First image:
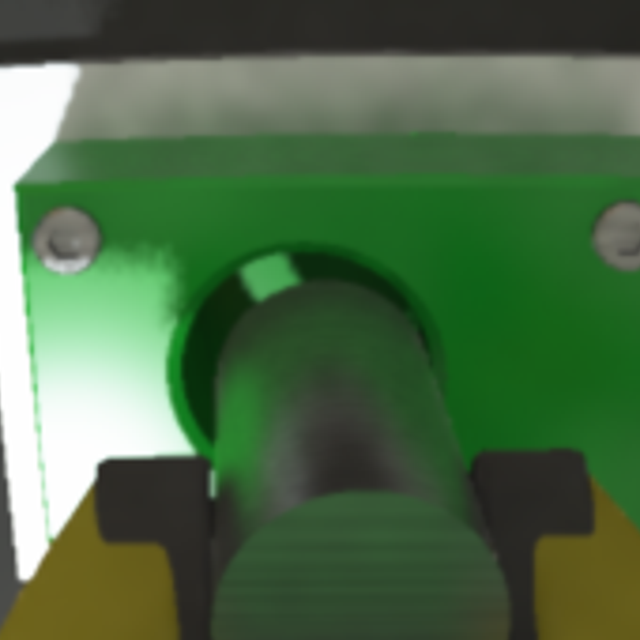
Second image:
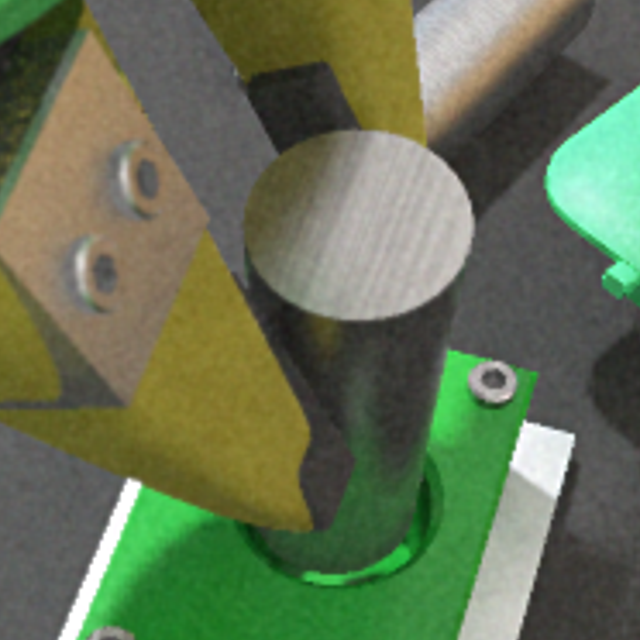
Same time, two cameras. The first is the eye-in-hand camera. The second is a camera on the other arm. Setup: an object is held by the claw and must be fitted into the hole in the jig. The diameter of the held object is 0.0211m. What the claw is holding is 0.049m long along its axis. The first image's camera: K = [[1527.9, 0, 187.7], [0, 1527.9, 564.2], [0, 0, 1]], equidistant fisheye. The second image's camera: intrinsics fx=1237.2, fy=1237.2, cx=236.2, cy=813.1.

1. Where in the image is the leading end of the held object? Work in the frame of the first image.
[323, 382]
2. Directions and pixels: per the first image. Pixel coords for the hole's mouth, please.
[306, 377]
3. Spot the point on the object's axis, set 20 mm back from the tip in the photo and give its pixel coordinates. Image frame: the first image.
[336, 461]
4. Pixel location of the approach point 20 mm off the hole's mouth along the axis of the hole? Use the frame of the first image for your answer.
[298, 456]
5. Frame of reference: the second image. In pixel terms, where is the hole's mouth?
[337, 495]
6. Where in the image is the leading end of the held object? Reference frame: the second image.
[333, 501]
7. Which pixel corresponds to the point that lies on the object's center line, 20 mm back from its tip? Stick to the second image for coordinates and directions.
[341, 410]
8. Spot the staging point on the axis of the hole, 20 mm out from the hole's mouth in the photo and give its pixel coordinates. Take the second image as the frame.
[349, 394]
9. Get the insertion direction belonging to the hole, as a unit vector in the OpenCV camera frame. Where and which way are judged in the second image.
[0.01, 0.35, 0.94]
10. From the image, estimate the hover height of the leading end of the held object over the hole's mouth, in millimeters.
1
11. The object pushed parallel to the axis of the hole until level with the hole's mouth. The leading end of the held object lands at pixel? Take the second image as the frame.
[332, 506]
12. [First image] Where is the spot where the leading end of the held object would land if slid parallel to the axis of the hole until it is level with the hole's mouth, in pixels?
[323, 378]
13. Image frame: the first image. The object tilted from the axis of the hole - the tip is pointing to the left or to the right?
Left
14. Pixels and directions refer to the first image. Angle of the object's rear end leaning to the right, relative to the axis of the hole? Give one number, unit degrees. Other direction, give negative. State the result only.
4
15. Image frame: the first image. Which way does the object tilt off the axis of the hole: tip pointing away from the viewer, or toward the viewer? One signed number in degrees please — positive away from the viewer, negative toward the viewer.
1
